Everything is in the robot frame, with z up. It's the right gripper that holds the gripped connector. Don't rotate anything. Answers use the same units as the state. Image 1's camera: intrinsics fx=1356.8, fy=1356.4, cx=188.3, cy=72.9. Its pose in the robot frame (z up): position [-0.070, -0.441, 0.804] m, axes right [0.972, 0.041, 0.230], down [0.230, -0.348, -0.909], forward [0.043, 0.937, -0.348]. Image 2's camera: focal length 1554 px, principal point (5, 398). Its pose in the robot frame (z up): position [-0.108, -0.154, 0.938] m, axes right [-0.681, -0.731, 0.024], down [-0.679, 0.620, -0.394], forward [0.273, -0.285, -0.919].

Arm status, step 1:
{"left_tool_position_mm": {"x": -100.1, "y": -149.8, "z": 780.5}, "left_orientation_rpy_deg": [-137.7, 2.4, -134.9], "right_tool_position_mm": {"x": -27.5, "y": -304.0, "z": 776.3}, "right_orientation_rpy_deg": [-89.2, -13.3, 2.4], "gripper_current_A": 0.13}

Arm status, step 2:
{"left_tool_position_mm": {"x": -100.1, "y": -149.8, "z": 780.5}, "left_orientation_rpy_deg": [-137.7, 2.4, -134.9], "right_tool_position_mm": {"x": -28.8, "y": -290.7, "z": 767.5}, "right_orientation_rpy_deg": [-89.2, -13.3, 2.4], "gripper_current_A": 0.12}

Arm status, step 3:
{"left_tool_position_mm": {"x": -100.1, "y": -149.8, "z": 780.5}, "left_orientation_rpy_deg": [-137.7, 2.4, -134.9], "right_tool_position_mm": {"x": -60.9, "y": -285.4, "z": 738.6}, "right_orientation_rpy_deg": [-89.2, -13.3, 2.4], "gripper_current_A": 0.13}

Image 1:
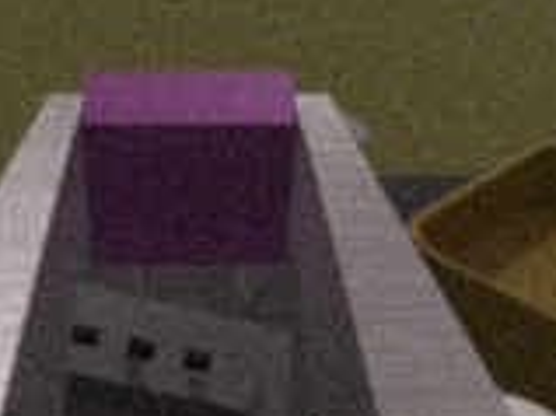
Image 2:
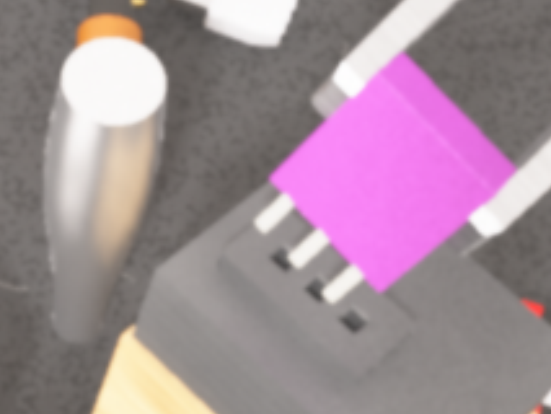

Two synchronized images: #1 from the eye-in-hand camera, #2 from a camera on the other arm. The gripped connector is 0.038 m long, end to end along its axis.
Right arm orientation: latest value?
[-89.2, -13.3, 2.4]
